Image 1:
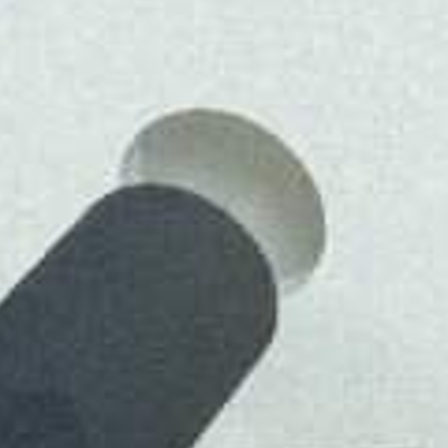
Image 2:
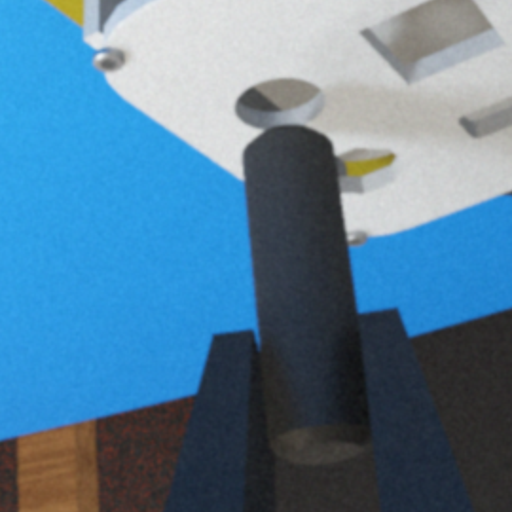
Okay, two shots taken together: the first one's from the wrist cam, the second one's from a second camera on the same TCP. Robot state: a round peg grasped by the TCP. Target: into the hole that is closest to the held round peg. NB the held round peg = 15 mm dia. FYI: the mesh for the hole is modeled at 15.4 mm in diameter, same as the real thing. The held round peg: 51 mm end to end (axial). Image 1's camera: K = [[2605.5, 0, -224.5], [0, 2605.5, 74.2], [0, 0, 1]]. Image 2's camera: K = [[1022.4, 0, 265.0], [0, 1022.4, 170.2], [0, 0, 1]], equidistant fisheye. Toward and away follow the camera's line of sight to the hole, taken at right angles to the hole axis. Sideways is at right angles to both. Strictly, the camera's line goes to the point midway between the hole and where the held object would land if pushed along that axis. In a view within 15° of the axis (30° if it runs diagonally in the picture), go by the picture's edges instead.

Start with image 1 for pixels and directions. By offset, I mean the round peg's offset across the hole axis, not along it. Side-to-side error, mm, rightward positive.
0.9 mm
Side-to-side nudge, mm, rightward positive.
-0.9 mm
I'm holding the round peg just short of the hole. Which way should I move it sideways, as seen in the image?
Left.
